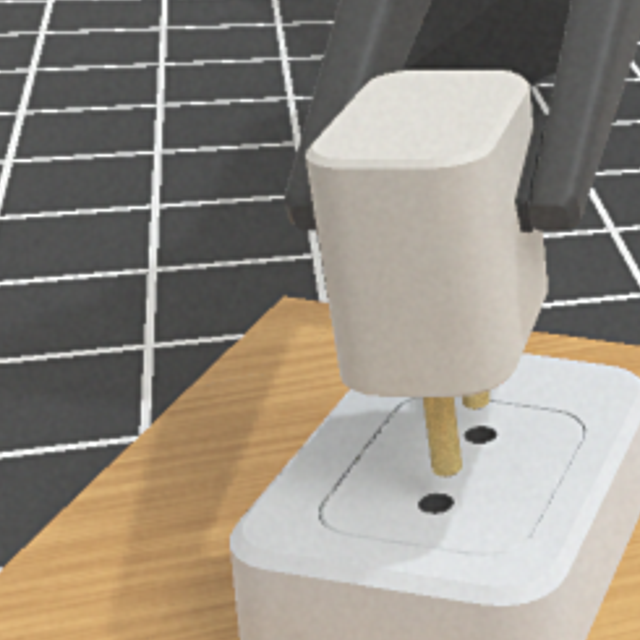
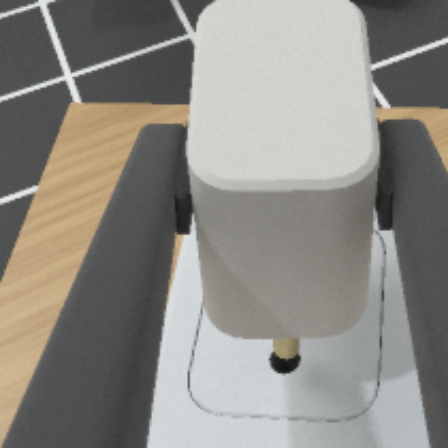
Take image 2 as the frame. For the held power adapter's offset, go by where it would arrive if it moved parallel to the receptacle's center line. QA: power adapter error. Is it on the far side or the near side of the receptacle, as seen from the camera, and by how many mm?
Near side, 0.9 mm
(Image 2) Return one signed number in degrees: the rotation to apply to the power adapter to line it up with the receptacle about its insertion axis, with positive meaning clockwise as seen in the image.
7
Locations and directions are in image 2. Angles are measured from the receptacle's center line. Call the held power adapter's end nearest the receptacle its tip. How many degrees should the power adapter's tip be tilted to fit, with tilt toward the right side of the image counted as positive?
5°
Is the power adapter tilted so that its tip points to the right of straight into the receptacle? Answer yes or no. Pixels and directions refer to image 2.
no
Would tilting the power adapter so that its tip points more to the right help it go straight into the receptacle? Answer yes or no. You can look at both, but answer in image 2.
yes
